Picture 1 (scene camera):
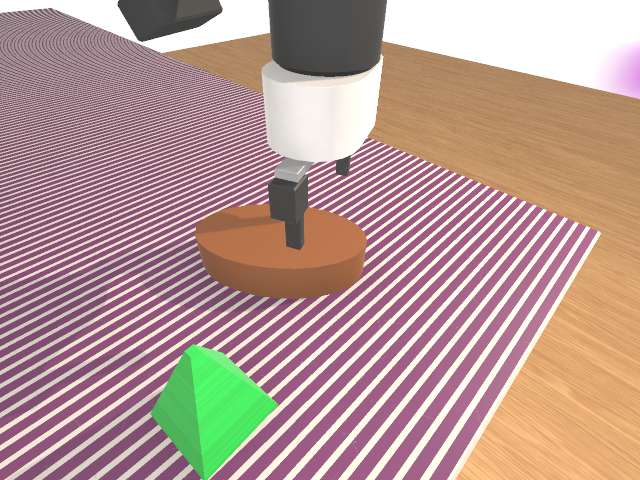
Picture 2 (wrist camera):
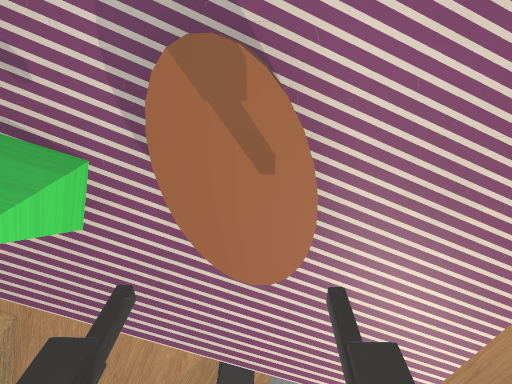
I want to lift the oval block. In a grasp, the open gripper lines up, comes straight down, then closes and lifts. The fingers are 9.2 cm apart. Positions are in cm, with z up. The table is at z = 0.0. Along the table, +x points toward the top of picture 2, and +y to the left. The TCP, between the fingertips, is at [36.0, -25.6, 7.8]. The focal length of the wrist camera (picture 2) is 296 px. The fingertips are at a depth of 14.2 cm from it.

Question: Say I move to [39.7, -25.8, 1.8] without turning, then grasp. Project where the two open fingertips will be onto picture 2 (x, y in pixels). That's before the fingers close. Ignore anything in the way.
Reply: [164, 172] and [316, 173]

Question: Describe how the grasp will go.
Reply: It's held firmly, and lifts cleanly.
